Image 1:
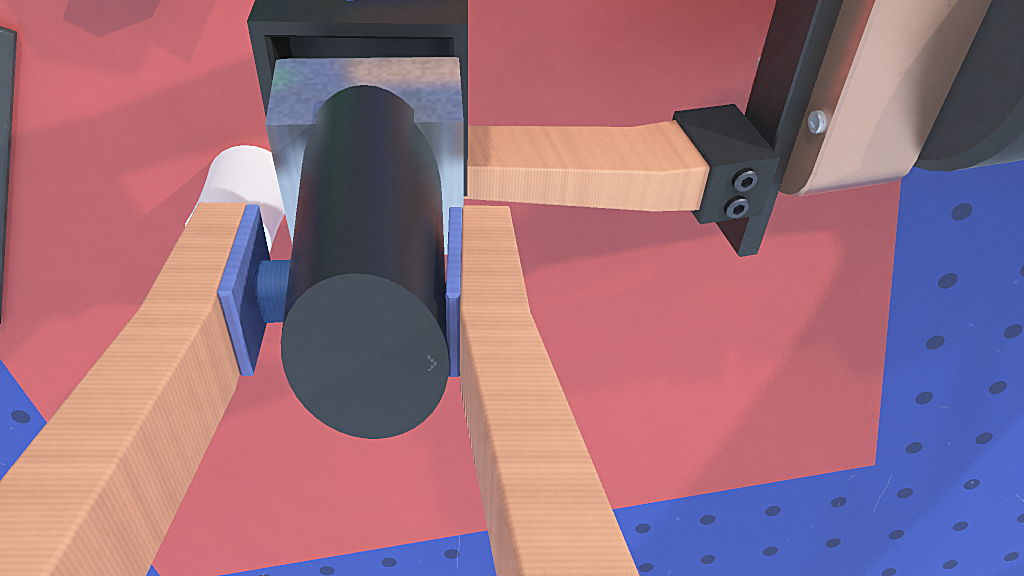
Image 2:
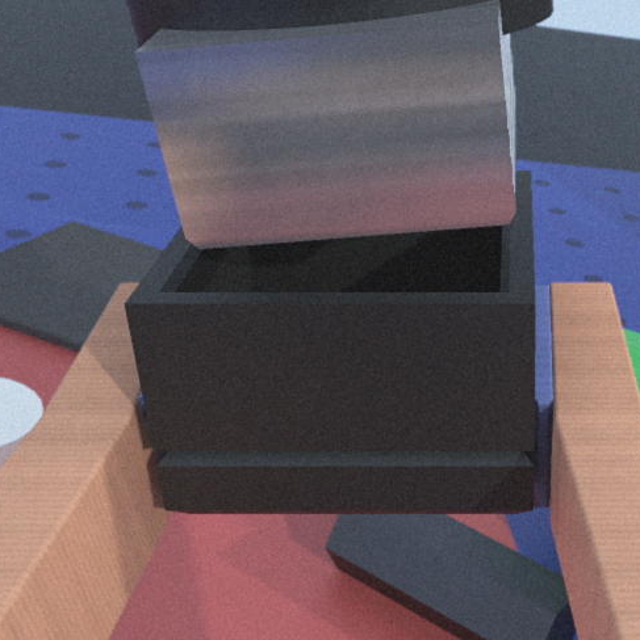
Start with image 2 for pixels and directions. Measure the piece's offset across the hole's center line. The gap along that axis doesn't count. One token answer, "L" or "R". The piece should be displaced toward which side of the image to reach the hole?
L
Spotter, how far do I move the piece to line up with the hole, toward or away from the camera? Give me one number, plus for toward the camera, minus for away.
-2.4 mm
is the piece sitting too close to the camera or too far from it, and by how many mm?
too close to the camera, 2.4 mm
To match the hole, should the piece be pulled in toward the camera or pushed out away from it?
Pushed out
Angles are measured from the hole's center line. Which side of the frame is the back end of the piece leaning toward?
Left
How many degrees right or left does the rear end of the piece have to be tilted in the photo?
5.2° right.
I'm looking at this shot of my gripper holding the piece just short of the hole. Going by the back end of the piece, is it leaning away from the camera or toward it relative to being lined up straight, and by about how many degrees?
Toward the camera, 1.8°
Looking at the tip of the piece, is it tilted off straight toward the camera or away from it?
Away
